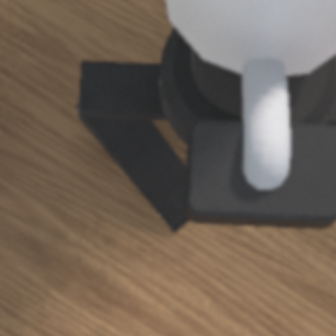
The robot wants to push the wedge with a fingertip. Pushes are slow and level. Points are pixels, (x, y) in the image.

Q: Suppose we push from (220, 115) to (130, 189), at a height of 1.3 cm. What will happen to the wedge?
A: It slides, and turns clockwise by about 50° (seen from above).
